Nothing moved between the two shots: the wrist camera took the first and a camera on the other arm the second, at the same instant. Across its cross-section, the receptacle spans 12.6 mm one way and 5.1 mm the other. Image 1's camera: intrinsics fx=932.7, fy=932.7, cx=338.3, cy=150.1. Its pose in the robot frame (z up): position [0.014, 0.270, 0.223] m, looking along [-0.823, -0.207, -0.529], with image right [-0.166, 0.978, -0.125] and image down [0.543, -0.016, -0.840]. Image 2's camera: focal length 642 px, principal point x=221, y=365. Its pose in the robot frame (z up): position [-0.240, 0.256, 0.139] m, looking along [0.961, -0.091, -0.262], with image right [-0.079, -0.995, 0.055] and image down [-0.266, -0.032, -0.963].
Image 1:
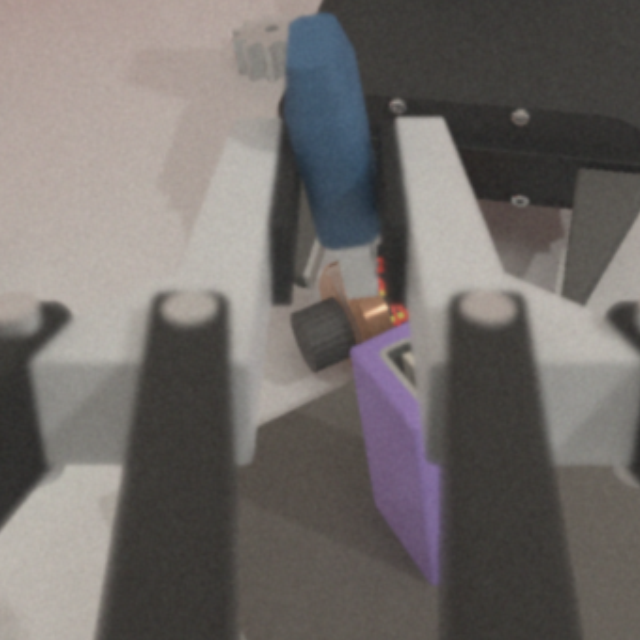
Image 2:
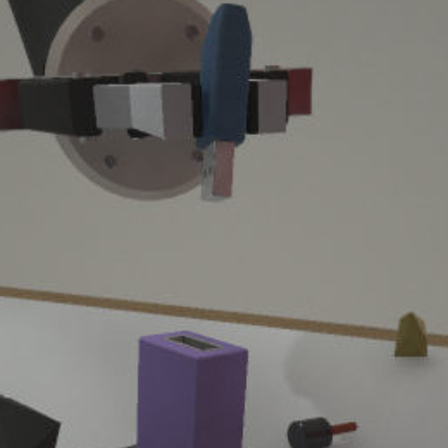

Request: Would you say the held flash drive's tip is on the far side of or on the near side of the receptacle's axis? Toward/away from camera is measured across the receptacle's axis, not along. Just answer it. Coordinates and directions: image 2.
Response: Far side

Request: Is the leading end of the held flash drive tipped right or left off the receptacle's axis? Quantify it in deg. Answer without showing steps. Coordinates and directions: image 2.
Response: Left, 1 deg

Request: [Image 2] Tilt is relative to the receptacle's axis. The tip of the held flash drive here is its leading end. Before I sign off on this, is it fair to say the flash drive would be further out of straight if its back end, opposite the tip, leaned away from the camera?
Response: Yes

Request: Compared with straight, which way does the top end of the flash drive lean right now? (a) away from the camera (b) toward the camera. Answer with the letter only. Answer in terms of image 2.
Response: a

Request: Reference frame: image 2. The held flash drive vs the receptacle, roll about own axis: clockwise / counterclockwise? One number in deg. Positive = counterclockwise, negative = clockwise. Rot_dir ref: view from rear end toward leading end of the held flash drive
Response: -29

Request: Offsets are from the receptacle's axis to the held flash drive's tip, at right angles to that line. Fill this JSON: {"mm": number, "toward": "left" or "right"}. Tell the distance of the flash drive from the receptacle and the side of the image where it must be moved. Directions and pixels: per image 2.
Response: {"mm": 3.6, "toward": "left"}

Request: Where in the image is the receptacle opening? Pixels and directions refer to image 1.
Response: x=415, y=368

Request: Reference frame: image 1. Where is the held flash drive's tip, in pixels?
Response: x=362, y=267

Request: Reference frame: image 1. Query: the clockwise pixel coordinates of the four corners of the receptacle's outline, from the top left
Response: x=384, y=353, x=409, y=341, x=448, y=384, x=422, y=398

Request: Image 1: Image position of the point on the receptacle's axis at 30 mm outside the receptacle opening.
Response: x=400, y=230

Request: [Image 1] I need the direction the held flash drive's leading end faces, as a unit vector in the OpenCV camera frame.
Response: [0.17, 0.77, 0.62]

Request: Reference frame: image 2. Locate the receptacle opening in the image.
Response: x=192, y=342

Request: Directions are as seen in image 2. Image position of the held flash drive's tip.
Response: x=215, y=199

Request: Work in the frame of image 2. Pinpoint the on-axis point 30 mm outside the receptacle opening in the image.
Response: x=198, y=205

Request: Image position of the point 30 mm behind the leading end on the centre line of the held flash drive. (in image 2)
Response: x=225, y=60

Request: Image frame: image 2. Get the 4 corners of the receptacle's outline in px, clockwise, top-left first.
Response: x=166, y=338, x=183, y=336, x=219, y=347, x=202, y=350

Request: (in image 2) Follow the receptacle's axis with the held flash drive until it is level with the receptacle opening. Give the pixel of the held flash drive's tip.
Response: x=208, y=333

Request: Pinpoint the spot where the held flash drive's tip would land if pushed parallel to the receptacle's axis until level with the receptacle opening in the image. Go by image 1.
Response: x=383, y=415

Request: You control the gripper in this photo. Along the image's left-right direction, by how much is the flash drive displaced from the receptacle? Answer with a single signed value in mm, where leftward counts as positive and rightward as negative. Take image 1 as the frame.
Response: +6.4 mm
